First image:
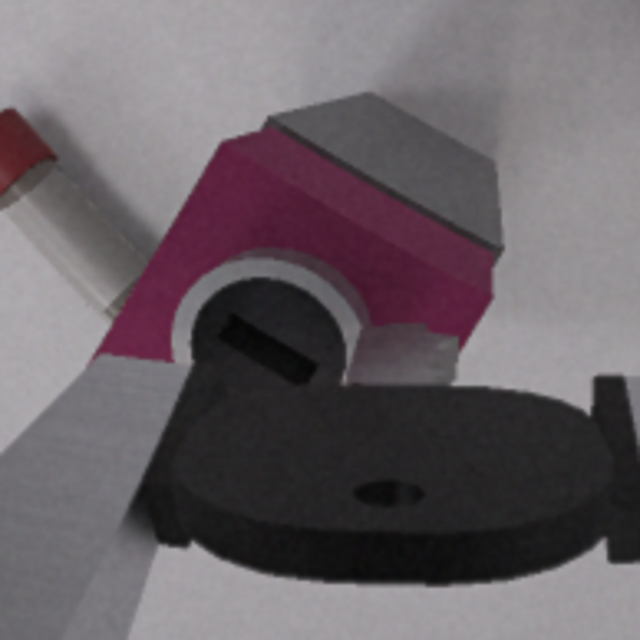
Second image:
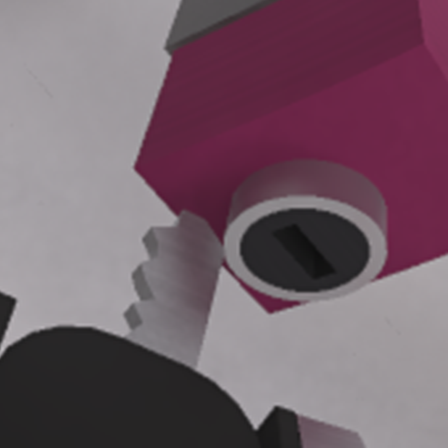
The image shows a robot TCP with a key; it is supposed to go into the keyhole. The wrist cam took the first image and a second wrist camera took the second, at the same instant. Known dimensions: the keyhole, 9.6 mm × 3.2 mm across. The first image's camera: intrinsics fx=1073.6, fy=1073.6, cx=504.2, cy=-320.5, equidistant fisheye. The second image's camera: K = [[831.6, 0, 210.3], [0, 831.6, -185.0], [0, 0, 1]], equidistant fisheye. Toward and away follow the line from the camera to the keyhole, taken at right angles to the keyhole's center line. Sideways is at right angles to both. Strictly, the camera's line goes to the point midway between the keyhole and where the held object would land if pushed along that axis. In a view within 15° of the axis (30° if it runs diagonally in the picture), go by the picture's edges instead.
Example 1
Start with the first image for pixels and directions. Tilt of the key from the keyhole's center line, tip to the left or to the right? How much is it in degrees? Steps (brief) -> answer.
Tip at (411, 335)
30 mm back along its center line: (397, 451)
If it were straight, that would be at (380, 443)
The difference has a component of 19.2 px to the right
At about 15.35 px/mm, that's 19.2 / 15.35 = 1.3 mm
Its tail end leans asin(1.3 / 30) = 2° that way, so its tip points to the left
So: Left, 2 deg
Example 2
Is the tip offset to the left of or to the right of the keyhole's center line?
Right
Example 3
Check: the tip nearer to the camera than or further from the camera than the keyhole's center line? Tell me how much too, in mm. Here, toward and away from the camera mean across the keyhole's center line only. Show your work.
The first image: tip at (411, 335), keyhole at (267, 351)
The second image: tip at (189, 220), keyhole at (304, 252)
Let g be the gap along the axis, d the offset away from the first image's camera, and s the offset to the right in the first image
s ≈ 10.9 mm
In the first image it looks -9.1 mm out along the axis: 0.33 g + 0.93 d - 0.15 s = -9.1
In the second image it looks -2.5 mm out along the axis: 0.74 g - 0.39 d - 0.54 s = -2.5
Solving: g = 0.3 mm, d = -8.1 mm
So: Nearer, 8.1 mm
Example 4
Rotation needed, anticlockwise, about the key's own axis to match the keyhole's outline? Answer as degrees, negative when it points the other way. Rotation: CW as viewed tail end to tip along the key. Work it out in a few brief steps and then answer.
Across its tip, its midline runs from (396, 335) to (426, 335)
Matched to the keyhole, that would run from (398, 328) to (424, 342)
So it's rolled about 30° anticlockwise
So: -30
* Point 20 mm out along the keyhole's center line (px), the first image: (216, 414)
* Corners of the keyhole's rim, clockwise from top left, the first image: (231, 311), (320, 364), (304, 390), (215, 337)
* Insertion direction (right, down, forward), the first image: [-0.02, 0.35, 0.94]
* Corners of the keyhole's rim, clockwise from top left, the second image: (270, 231), (295, 223), (337, 271), (313, 279)
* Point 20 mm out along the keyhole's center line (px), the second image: (290, 396)
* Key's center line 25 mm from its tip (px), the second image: (135, 398)
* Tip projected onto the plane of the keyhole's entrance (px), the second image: (189, 219)
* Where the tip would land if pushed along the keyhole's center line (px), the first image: (411, 334)
